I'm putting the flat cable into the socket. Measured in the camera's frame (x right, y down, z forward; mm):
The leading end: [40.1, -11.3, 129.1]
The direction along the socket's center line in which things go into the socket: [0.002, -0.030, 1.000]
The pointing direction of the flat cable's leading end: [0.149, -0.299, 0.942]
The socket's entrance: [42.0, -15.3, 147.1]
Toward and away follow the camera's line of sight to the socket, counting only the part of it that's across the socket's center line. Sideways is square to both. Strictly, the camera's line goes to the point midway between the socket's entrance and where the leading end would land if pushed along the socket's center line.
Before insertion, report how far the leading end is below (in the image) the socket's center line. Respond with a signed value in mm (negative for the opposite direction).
+3.0

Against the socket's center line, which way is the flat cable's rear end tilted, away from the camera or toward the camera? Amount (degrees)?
12° toward

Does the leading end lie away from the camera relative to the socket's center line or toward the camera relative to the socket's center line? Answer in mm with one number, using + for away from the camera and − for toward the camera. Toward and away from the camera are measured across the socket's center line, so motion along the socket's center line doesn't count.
-2.5

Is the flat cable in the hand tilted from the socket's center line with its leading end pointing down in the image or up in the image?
Up
